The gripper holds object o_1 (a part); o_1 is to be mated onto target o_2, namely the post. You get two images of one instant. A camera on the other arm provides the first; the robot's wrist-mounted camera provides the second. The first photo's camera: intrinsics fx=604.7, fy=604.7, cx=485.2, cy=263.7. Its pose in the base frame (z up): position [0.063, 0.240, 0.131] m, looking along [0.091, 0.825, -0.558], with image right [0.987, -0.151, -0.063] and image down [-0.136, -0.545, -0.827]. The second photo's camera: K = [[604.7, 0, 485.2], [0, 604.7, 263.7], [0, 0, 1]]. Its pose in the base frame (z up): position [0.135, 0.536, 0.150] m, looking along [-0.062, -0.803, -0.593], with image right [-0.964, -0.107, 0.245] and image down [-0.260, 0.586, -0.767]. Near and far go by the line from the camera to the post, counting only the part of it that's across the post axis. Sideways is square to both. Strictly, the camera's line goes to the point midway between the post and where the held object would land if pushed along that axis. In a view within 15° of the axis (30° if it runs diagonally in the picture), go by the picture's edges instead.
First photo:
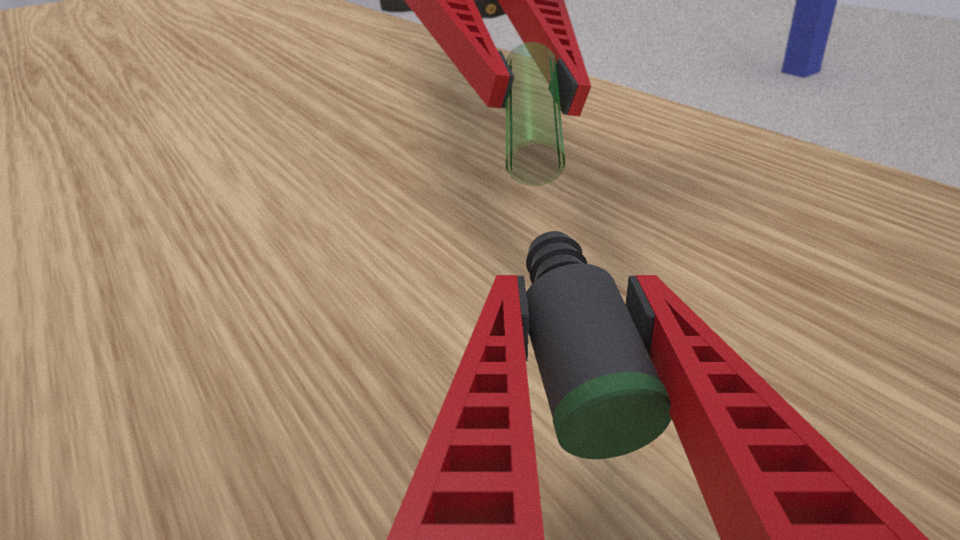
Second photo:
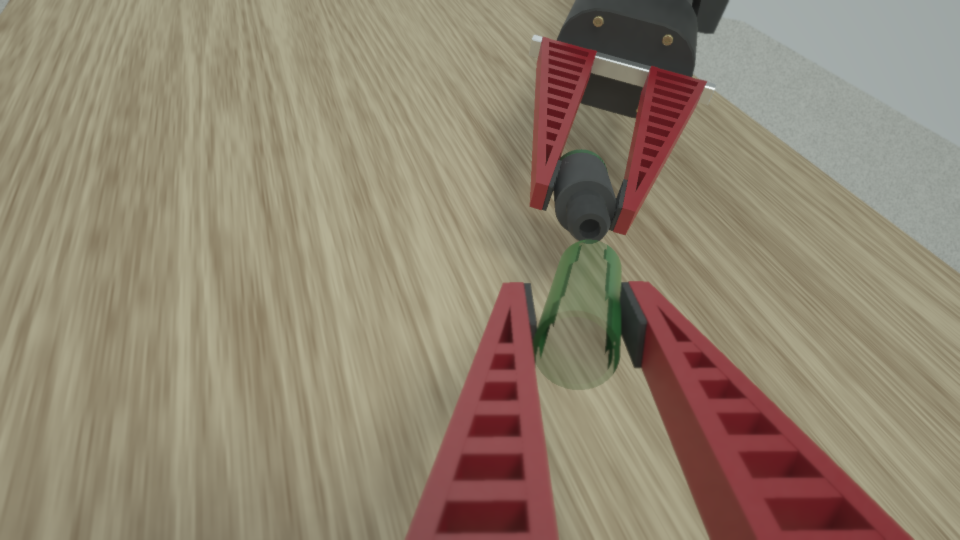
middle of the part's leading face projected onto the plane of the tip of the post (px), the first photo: [565, 239]
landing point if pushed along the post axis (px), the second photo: [581, 219]
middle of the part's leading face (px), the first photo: [535, 164]
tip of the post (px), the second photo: [589, 228]
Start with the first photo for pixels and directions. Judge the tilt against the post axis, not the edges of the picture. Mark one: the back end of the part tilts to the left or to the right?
right
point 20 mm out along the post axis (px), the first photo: [533, 201]
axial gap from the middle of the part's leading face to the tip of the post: 3.45 cm
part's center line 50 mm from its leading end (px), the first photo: [530, 69]
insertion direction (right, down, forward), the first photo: [0.16, 0.66, -0.73]
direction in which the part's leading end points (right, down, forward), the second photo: [0.21, -0.30, 0.93]
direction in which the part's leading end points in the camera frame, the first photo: [-0.02, 0.76, -0.65]
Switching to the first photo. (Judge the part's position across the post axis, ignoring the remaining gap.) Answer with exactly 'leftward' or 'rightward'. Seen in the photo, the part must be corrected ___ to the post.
leftward
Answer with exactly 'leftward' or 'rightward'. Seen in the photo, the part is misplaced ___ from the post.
rightward
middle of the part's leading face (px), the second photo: [589, 269]
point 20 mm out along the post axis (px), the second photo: [595, 256]
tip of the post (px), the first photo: [550, 248]
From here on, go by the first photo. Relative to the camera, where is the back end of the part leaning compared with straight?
Toward the camera
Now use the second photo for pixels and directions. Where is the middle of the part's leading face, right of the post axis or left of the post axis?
left
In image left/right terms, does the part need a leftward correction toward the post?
No
